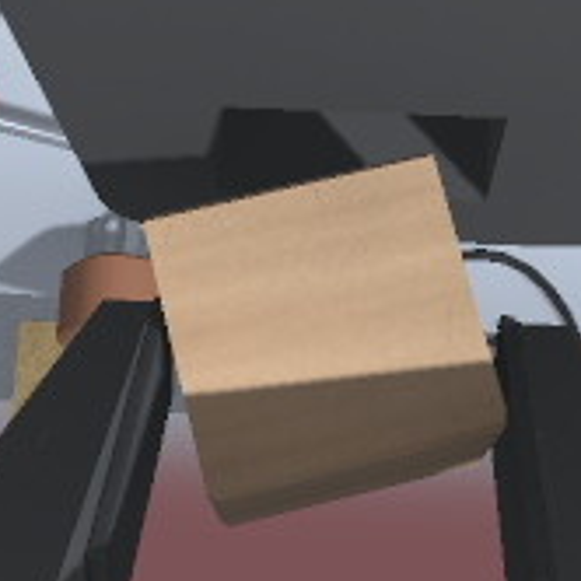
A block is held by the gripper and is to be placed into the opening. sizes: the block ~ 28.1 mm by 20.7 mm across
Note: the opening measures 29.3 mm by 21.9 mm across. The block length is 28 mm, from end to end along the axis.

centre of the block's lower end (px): (289, 218)
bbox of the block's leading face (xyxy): [149, 152, 424, 277]
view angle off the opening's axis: 68°
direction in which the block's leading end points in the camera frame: [-0.25, -0.95, 0.21]
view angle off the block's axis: 71°
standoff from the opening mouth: 6.0 mm
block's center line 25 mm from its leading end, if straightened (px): (275, 462)
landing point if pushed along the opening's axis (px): (292, 162)

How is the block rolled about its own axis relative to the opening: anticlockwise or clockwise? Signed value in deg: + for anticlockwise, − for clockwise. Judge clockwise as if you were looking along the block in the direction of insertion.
-2

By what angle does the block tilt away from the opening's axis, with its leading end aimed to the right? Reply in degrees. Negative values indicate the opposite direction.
-17

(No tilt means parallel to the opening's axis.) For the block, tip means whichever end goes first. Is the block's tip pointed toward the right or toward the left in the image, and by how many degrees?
Toward the left, 17°

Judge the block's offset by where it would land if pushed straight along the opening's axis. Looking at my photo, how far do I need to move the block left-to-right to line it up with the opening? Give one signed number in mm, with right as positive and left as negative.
+5.9 mm

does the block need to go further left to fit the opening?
no
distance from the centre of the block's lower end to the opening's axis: 6.4 mm
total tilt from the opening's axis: 17°
